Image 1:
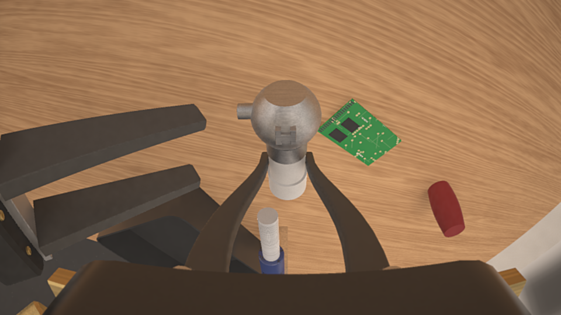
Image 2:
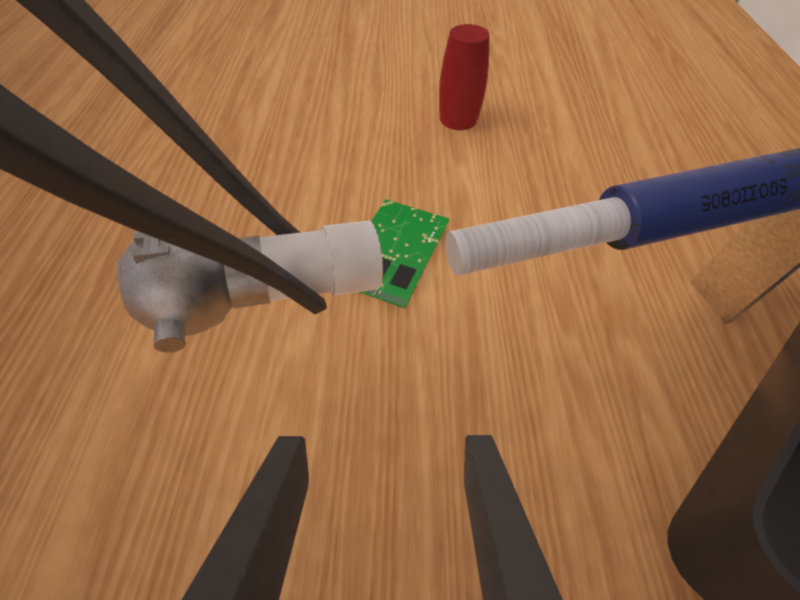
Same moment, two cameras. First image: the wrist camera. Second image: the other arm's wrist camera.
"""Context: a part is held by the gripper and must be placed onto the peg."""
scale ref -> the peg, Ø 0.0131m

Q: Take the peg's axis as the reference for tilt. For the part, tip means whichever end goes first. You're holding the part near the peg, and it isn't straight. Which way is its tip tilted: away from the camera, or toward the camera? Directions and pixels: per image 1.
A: away

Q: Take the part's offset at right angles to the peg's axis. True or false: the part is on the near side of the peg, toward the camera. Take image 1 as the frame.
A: False

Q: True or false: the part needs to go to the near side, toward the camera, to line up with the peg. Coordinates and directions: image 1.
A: True

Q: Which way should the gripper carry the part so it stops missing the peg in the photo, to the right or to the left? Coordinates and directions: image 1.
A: It should carry it to the left.

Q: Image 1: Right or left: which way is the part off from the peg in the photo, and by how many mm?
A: Right, 12.9 mm

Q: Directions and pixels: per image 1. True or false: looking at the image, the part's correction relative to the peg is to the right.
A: False
